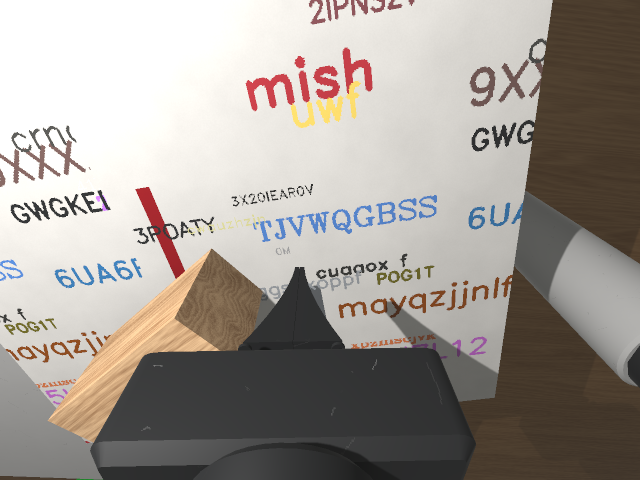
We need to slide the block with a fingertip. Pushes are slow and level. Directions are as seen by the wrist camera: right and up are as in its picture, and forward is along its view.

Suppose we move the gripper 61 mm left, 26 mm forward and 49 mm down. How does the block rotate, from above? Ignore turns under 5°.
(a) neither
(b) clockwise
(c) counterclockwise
a

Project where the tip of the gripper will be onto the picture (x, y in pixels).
(206, 346)
